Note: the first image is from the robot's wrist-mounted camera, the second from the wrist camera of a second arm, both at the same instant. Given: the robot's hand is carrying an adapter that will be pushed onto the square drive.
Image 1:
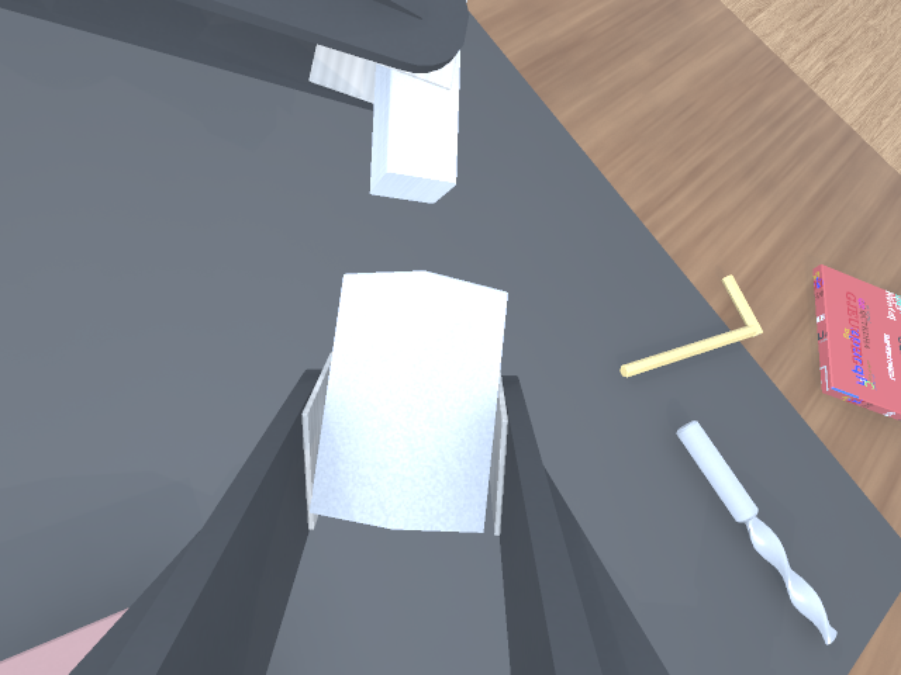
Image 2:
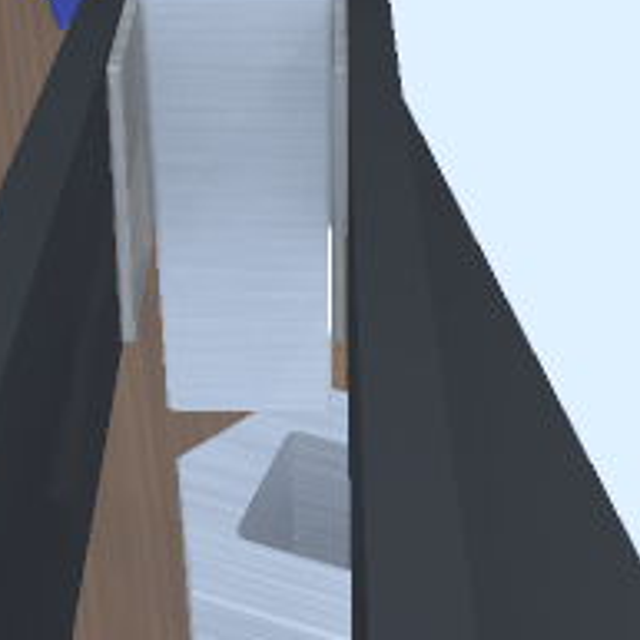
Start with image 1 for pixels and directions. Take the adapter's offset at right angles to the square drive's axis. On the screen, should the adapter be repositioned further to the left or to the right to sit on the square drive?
It should be repositioned further to the left.
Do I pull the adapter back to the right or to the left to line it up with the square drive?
left
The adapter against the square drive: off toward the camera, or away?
toward the camera
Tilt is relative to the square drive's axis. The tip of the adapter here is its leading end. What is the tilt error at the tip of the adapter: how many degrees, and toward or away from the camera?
2.6° away from the camera
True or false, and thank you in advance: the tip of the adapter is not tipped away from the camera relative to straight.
False
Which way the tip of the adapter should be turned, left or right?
It should be turned to the left.
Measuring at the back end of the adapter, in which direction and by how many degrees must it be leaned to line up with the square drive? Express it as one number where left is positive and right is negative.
-4.8°
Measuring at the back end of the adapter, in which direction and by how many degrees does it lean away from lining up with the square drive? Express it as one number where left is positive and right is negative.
+4.8°
